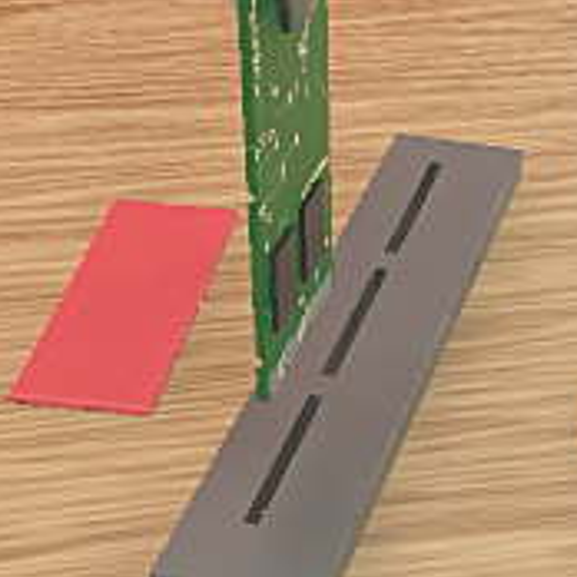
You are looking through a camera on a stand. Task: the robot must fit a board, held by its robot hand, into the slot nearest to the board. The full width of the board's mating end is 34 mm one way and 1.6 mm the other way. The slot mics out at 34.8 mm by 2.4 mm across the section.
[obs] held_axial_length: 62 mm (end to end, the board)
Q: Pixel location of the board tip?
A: [296, 341]
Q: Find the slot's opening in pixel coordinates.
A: [285, 456]
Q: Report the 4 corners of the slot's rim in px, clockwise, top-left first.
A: [309, 394], [324, 396], [258, 525], [242, 522]
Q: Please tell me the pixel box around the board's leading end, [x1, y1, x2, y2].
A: [257, 284, 333, 403]
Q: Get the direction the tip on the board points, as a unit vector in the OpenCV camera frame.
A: [-0.04, 0.74, 0.67]
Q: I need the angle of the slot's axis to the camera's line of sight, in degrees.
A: 54
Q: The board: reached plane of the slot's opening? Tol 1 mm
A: no
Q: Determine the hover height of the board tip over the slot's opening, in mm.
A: 16.0
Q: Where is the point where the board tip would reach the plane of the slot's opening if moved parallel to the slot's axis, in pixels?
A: [300, 429]
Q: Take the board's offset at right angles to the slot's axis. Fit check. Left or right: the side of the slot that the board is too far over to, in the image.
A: Right
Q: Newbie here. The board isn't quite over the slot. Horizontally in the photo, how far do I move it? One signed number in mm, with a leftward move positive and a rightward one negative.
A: +2.5 mm
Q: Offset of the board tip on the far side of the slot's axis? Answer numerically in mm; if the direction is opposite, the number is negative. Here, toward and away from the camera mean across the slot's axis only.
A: +7.2
